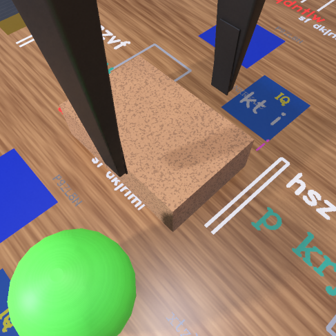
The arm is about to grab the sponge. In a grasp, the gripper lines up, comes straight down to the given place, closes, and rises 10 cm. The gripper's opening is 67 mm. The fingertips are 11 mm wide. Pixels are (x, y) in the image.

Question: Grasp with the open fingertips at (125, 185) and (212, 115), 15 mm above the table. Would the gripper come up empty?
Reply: No
